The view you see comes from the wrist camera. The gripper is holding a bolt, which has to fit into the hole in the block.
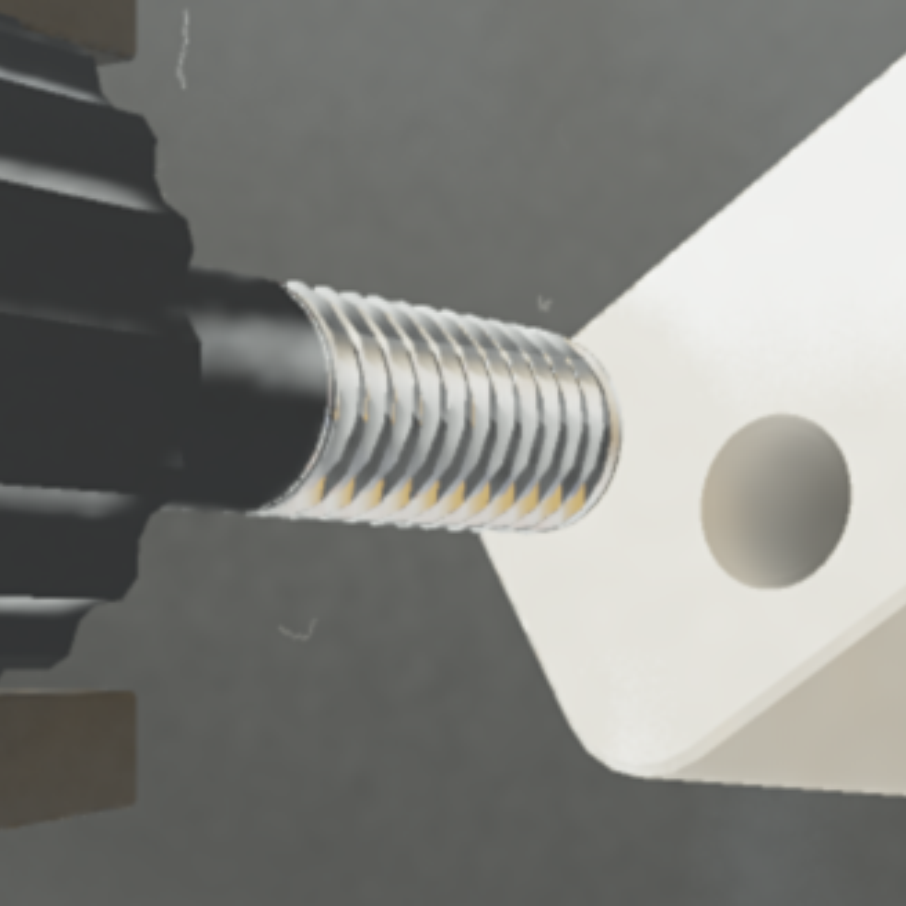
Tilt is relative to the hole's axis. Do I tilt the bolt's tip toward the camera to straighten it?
Yes.

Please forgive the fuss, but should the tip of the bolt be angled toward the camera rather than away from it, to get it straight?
Yes

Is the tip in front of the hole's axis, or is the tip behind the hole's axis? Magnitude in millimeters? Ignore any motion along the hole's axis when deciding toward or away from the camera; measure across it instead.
0.1 mm in front
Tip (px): (545, 434)
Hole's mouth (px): (774, 501)
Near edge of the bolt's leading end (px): (623, 456)
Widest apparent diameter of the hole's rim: 179 px
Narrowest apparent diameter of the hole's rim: 149 px
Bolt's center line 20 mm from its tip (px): (287, 400)
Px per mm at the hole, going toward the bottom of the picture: 14.5
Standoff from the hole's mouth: 24.7 mm
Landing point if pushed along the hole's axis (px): (776, 500)
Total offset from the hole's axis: 0.2 mm
